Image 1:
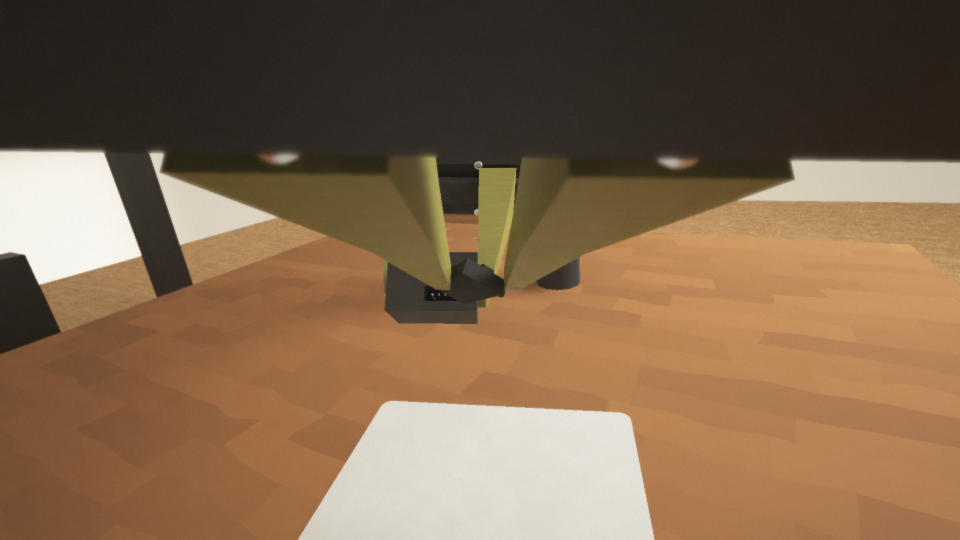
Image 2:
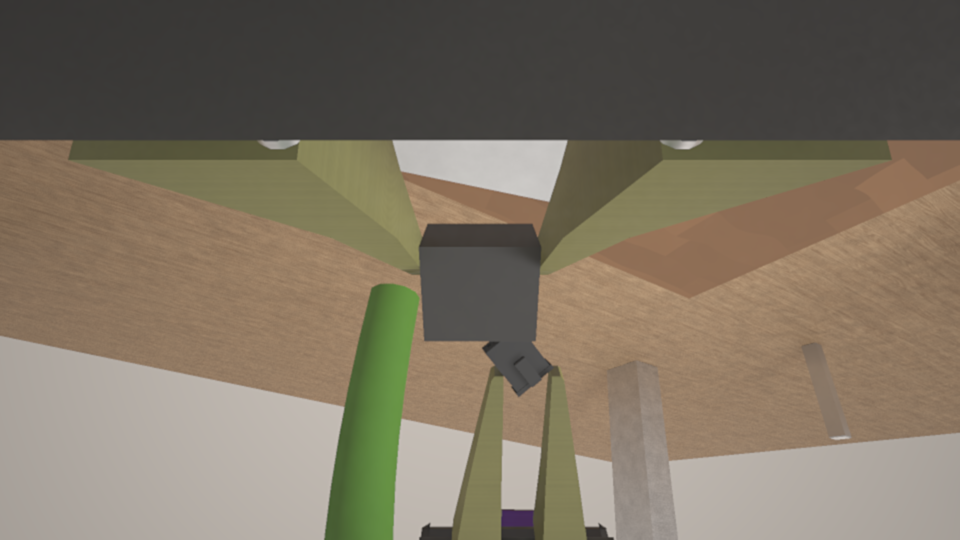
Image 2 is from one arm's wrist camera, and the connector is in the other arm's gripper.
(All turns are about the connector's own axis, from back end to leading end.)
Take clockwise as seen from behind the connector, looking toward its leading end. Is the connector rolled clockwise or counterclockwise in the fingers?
clockwise
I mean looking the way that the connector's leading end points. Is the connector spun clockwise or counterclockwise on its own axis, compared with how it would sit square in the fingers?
clockwise
